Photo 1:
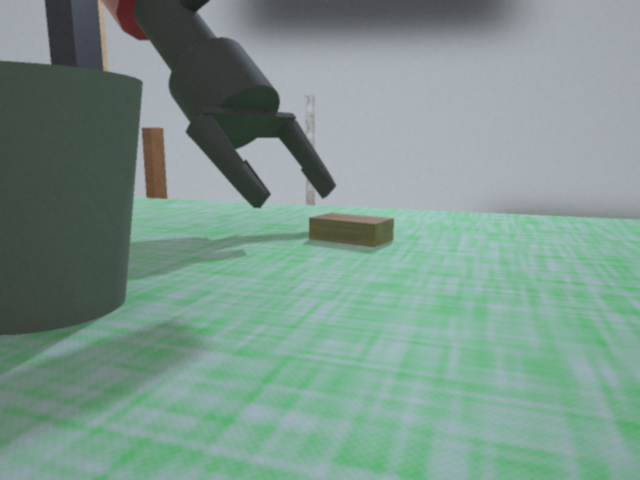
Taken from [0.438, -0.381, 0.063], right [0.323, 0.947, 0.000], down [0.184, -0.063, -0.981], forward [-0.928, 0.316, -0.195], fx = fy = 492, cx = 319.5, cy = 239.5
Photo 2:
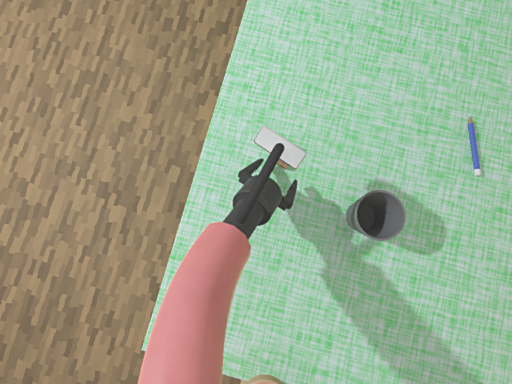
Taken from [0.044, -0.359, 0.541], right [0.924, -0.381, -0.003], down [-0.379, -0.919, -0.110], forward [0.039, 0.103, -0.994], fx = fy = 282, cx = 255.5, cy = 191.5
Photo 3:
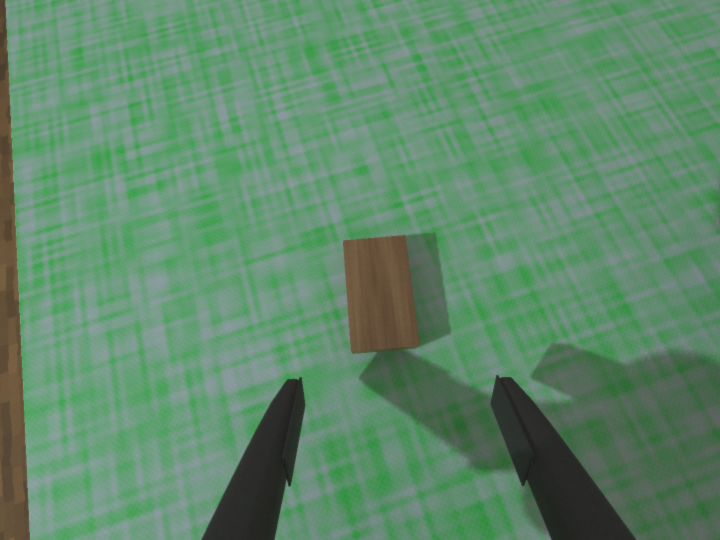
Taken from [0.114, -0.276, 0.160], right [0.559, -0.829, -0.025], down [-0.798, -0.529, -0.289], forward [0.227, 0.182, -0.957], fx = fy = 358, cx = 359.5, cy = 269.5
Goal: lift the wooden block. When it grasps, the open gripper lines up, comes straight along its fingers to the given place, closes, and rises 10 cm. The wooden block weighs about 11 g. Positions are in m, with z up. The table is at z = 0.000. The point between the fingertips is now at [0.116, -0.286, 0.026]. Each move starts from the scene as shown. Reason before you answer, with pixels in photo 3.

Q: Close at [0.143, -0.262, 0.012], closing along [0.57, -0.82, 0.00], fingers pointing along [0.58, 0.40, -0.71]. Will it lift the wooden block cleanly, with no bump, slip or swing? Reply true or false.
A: Open fingertips: [300, 299] and [460, 297]
Their height above the table: 0.012 m
Way in: clear.
The fingers overlap it by 0.010 m from their tips.
Width at the pads: 0.027 m
Once gripped, the pads press on it about 5° from head-on.
Weight: about 11 g
Center of mass: [379, 294]
The pads can hold that.
Answer: true

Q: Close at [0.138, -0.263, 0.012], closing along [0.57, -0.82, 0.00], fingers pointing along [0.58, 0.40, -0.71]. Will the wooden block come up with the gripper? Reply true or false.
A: Open fingertips: [295, 313] and [455, 311]
Their height above the table: 0.012 m
Way in: clear.
The fingers overlap it by 0.011 m from their tips.
Width at the pads: 0.027 m
Once gripped, the pads press on it head-on.
Weight: about 11 g
Center of mass: [379, 294]
The pads can hold that.
Answer: true

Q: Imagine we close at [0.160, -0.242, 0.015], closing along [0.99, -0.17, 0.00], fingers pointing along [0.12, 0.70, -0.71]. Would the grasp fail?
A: Open fingertips: [306, 296] and [412, 191]
Their height above the table: 0.015 m
Way in: clear.
The fingers overlap it by 0.006 m from their tips.
They meet a corner or a slope.
That's too steep for friction to hold.
Answer: Yes.

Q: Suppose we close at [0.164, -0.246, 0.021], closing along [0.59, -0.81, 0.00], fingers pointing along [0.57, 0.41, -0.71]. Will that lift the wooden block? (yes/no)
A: Open fingertips: [295, 235] and [455, 229]
Their height above the table: 0.021 m
Way in: clear.
Between the pads: nothing. They close 0.002 m short of it.
Answer: no
